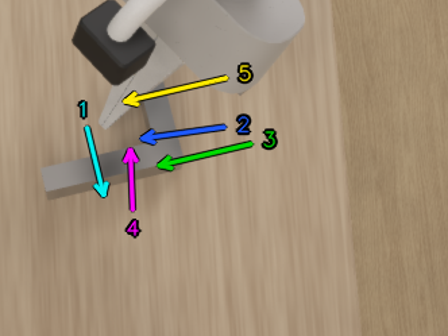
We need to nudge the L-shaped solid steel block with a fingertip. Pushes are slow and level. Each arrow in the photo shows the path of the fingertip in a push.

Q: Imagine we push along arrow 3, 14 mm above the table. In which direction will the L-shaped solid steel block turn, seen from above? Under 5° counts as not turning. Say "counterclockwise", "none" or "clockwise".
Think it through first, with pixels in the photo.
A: The push goes from [250, 143] to [159, 165].
In the photo, it goes mostly left.
The center of mass is at [129, 140].
The push's line passes below the center of mass.
Pushing left, below the center of mass, turns it clockwise.
Answer: clockwise
